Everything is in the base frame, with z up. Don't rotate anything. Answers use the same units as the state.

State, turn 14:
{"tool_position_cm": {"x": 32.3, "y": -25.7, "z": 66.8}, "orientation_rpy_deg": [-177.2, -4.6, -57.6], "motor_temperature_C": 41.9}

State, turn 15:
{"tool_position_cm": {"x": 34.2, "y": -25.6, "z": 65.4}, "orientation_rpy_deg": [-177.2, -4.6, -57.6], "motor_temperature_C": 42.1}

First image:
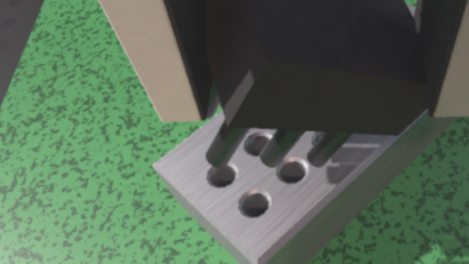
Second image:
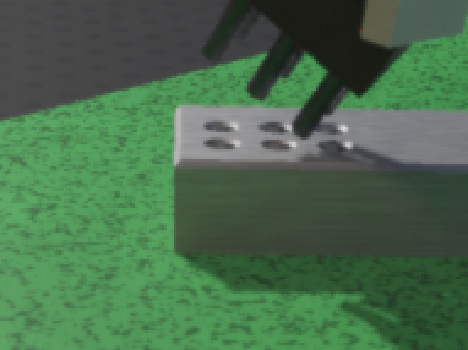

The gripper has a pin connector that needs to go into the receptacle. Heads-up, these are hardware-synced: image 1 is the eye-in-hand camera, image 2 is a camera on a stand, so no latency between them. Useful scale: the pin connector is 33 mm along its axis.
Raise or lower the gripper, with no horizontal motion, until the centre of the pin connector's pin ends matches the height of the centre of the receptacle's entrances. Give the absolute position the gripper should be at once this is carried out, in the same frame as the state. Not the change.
{"x": 34.2, "y": -25.6, "z": 64.2}
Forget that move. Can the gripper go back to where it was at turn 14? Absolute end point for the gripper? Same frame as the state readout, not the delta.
{"x": 32.3, "y": -25.7, "z": 66.8}
